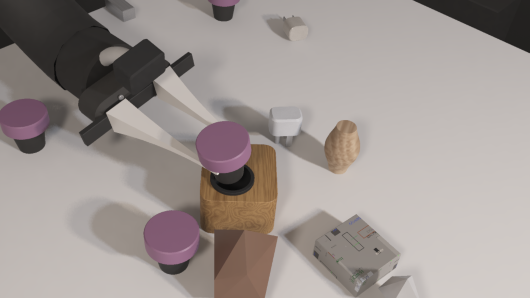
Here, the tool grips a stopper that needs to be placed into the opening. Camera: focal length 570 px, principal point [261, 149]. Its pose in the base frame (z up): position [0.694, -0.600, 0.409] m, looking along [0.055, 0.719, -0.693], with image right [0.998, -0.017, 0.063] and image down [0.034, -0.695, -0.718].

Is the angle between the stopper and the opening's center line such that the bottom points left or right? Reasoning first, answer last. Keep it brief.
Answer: Bottom at [228, 172]
30 mm back along its center line: [224, 150]
If it were straight, that would be at [229, 147]
The difference has a component of 5.3 px left
At about 1.21 px/mm, that's 5.3 / 1.21 = 4.4 mm
Its top leans asin(4.4 / 30) = 8° that way, so its bottom points right
So: Right

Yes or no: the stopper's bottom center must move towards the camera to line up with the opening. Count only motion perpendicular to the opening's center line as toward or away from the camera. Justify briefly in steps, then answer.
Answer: Bottom at [228, 172], opening at [232, 176]
Gap along the axis ≈ 2.5 mm
Pushed straight in, it lands at [228, 174]
Its miss has a component of 2.4 px away from the camera
Scale that way ≈ 0.84 px/mm
Offset = 2.4 / 0.84 = 2.9 mm
So: Yes

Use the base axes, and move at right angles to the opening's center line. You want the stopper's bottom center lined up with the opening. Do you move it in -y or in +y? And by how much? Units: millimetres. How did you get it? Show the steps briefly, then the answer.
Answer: Move right ≈ 3.1 mm, along [1.00, 0.00, 0.00]
Move away from the camera ≈ -2.9 mm, along [0.00, 1.00, 0.00]
y: 3.1 × 0.0 + -2.9 × 1.0 = -2.9 mm
So: -y, 2.9 mm

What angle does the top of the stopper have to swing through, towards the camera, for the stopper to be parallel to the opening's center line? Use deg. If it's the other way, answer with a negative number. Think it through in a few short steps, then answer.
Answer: Bottom at [228, 172]
30 mm back along its center line: [224, 150]
If it were straight, that would be at [229, 147]
The difference has a component of 2.9 px towards the camera
At about 0.84 px/mm, that's 2.9 / 0.84 = 3.5 mm
Its top leans asin(3.5 / 30) = 7° that way, so its bottom points away from the camera
So: -7

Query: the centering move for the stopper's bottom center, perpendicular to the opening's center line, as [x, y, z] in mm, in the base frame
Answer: [3.1, -2.9, 0.0]

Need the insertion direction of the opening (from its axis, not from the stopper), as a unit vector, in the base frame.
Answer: [0.00, 0.00, -1.00]

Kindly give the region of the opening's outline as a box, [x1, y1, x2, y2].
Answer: [213, 163, 250, 190]

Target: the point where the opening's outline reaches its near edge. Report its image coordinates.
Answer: [231, 190]

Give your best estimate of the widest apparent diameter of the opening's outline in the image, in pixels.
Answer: 37 px

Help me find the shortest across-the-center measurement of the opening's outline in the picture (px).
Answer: 27 px

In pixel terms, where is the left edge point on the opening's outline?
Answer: [213, 176]

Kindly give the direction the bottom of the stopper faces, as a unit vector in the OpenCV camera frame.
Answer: [0.08, 0.63, 0.77]
